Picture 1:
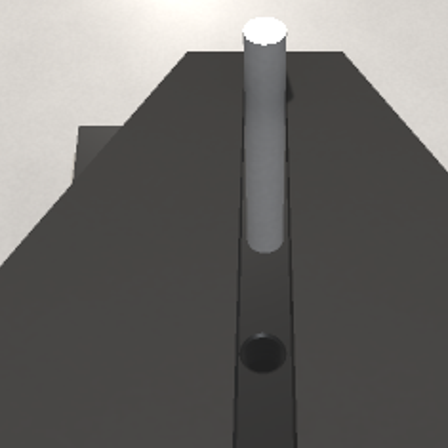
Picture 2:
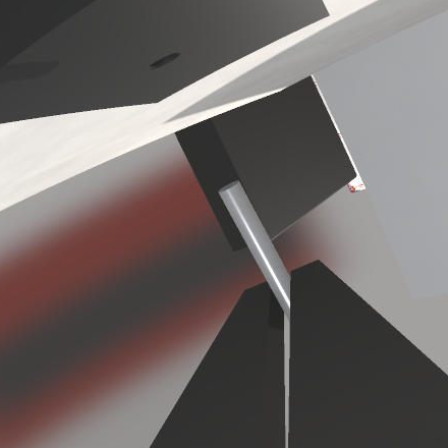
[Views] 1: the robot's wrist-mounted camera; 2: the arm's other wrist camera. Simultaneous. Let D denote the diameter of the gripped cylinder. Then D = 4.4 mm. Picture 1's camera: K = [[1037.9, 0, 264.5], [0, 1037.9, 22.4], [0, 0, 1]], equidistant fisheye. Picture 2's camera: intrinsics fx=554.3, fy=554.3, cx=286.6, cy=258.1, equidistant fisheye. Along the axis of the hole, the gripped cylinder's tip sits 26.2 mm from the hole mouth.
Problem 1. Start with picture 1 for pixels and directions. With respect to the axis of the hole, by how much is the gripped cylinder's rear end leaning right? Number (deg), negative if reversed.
0
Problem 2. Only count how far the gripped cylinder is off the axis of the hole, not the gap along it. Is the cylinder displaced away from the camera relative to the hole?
Yes
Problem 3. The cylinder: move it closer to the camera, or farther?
Closer
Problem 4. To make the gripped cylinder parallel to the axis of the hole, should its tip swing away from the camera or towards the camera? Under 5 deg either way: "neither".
away
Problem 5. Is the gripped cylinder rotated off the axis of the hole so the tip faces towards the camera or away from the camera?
towards
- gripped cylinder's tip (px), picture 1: (265, 239)
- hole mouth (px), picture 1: (263, 353)
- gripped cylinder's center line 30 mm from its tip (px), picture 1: (264, 55)
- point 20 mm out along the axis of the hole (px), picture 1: (262, 285)
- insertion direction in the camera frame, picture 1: [0.00, 0.70, 0.72]
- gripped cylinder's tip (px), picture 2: (228, 186)
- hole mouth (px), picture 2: (164, 61)
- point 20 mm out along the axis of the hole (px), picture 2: (211, 158)
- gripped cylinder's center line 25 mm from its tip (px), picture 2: (287, 294)
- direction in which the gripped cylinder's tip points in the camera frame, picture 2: [-0.44, -0.83, -0.34]
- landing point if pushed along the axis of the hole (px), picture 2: (168, 62)
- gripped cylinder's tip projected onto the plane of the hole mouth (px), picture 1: (265, 334)
